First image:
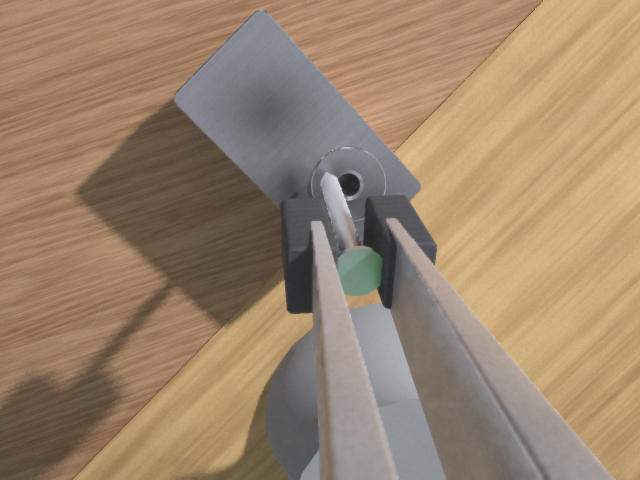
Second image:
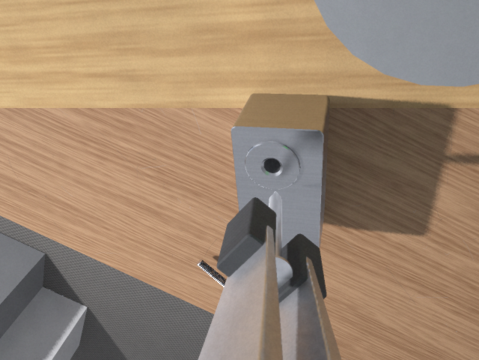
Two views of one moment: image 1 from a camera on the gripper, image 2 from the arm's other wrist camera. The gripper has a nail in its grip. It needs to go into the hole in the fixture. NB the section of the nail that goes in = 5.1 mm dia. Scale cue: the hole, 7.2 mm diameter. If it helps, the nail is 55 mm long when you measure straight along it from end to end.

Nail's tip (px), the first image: (326, 173)
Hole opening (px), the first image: (349, 185)
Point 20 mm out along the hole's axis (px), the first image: (359, 194)
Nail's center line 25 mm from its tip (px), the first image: (337, 209)
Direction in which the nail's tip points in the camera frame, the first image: [-0.11, -0.47, 0.88]
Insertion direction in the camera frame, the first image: [-0.09, -0.22, 0.97]
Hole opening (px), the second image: (271, 167)
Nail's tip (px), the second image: (275, 192)
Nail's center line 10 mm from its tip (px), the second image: (275, 202)
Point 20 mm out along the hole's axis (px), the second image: (261, 196)
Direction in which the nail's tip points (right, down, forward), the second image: [0.10, -0.39, 0.92]
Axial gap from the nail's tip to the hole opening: 5.6 mm
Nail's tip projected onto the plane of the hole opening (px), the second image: (278, 184)
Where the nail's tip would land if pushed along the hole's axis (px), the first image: (324, 171)

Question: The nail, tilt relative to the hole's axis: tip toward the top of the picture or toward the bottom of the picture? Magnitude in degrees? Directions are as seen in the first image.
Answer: Up, 15 deg

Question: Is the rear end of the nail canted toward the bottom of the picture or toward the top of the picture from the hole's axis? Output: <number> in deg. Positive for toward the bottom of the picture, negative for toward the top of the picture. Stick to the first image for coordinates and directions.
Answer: 15

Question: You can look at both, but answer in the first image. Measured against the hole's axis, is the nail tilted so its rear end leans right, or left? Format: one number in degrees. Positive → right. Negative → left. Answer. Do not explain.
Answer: 1

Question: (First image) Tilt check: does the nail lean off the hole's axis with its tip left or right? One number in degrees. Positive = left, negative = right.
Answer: 1

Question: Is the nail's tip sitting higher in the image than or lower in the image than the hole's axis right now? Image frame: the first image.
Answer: Higher

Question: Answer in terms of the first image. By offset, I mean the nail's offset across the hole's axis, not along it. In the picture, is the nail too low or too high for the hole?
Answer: It's too high in the picture.

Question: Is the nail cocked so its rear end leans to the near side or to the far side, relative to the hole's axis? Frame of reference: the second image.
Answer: Near side

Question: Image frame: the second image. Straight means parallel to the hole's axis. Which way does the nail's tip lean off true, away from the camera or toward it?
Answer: Away
